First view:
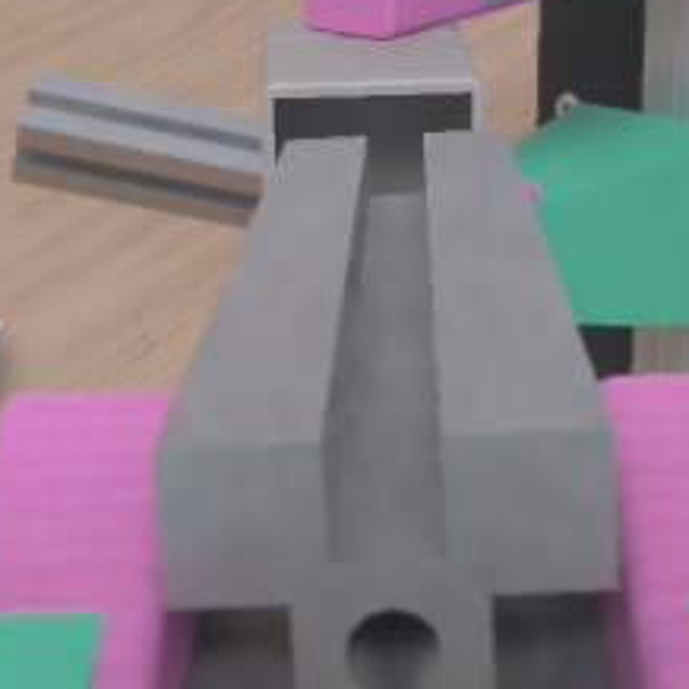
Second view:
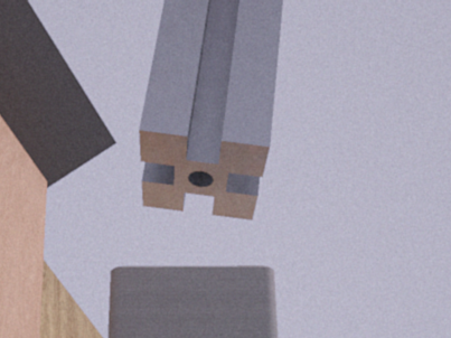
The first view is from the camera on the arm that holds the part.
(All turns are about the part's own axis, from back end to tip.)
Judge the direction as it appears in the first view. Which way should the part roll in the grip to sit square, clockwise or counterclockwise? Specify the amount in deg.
Clockwise, 2 deg
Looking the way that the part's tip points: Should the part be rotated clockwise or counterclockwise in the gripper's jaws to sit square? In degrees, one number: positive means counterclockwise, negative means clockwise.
-2
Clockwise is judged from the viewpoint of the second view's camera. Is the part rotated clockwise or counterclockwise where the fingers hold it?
Clockwise
